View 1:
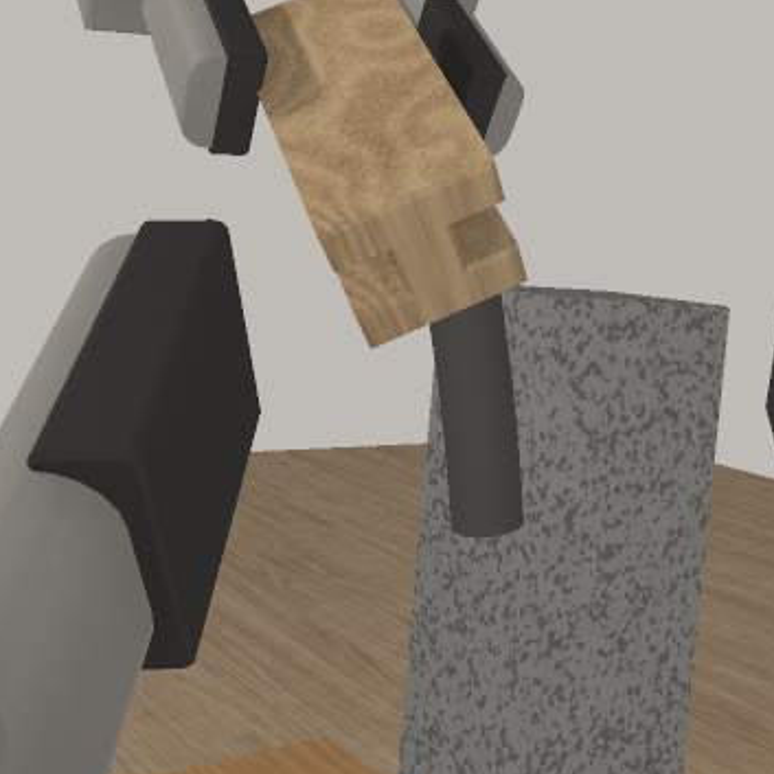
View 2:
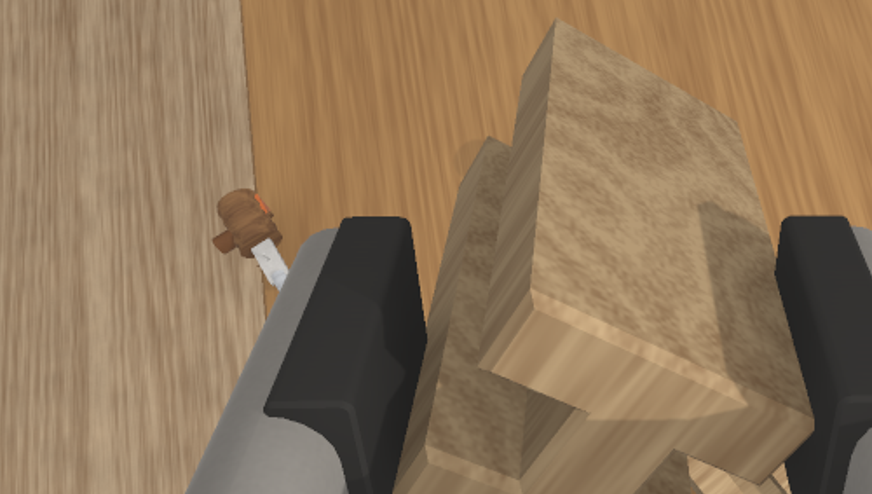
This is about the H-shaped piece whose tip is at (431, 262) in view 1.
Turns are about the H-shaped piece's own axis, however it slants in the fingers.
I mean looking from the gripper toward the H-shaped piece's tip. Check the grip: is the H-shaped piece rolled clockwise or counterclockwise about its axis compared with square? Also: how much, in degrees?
31° clockwise
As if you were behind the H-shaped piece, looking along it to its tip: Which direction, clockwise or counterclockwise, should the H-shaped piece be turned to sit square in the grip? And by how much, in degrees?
31° counterclockwise
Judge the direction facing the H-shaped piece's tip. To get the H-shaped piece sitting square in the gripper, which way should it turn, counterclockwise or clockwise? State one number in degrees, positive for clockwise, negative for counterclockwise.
31
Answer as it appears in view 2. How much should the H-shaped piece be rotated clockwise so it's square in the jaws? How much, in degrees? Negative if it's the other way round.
-31
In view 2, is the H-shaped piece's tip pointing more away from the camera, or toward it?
away
